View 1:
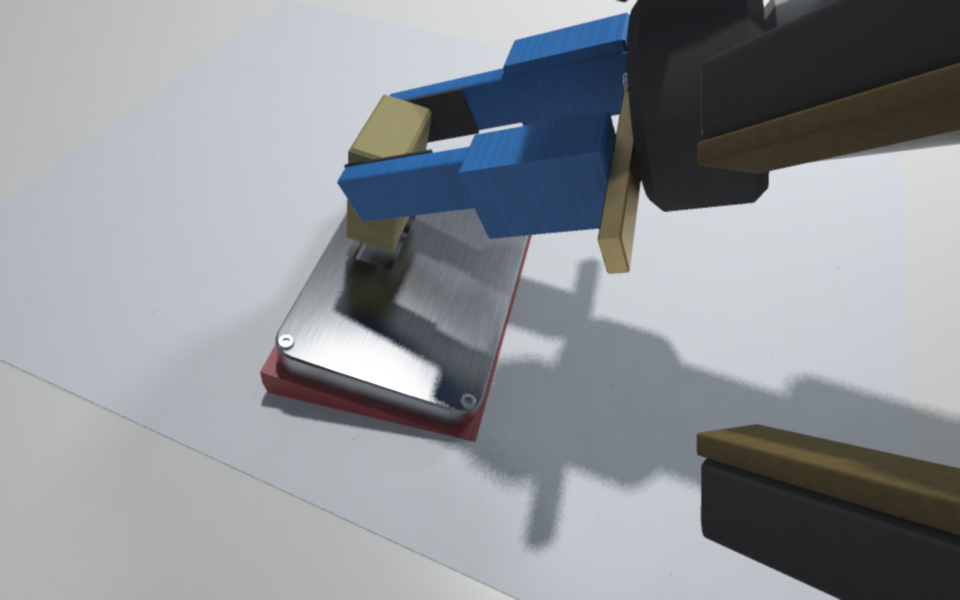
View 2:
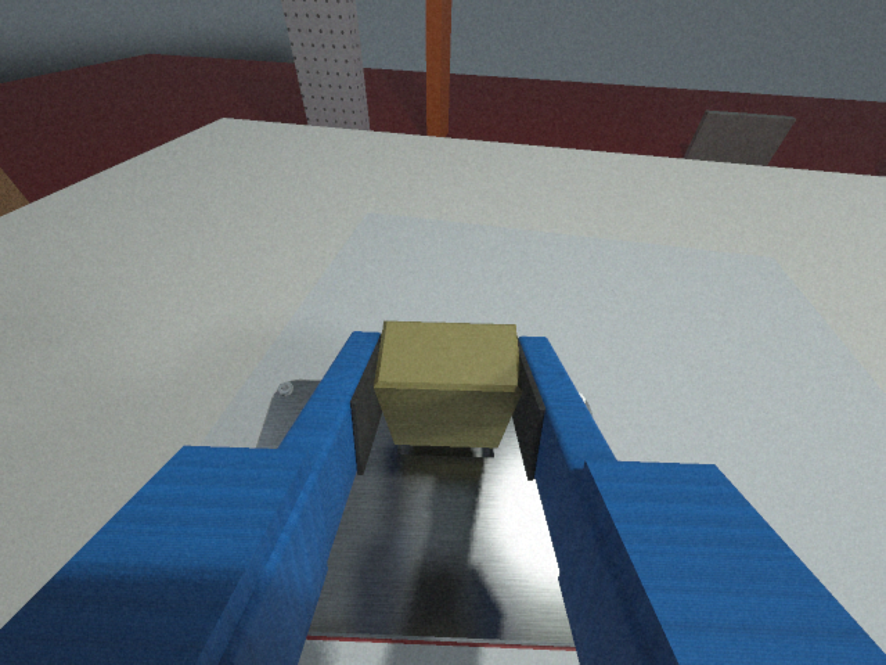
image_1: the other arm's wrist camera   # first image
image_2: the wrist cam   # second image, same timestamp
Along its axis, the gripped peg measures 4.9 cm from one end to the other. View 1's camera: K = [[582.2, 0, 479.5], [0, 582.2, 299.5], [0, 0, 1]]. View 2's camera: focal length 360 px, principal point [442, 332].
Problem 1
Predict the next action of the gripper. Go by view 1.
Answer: It's lined up and straight, so slide it straight in.
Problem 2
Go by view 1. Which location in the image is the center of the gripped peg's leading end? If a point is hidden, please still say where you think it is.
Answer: [384, 217]
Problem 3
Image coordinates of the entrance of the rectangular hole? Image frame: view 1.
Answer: [382, 233]
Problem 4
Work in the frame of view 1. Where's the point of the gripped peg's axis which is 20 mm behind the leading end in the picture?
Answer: [387, 184]
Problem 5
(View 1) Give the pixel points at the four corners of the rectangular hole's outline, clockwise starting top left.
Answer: [375, 200], [416, 213], [390, 270], [345, 255]
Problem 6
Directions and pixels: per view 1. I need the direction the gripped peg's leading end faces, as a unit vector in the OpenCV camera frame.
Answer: [-0.19, 0.57, 0.80]
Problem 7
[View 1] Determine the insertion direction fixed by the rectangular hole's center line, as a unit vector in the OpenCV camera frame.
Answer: [-0.20, 0.58, 0.79]
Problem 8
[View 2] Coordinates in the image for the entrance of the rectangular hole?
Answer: [446, 429]
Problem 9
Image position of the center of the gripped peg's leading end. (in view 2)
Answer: [446, 419]
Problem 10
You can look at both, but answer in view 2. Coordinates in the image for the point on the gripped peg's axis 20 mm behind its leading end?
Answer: [447, 398]
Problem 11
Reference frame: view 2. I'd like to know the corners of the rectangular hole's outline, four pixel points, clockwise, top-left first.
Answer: [402, 403], [491, 406], [494, 457], [397, 454]
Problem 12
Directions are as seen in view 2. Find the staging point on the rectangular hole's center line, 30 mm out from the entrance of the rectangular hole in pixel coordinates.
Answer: [448, 398]
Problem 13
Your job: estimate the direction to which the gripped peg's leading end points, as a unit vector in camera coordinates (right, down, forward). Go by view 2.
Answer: [0.00, 0.56, 0.83]
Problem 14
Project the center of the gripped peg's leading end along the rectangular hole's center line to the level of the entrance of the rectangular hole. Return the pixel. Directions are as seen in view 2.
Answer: [446, 429]
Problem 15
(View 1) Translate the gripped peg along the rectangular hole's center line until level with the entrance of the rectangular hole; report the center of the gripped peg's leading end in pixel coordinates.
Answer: [382, 233]
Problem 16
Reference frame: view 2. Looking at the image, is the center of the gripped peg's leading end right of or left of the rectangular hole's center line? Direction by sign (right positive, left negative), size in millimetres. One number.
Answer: 0.0
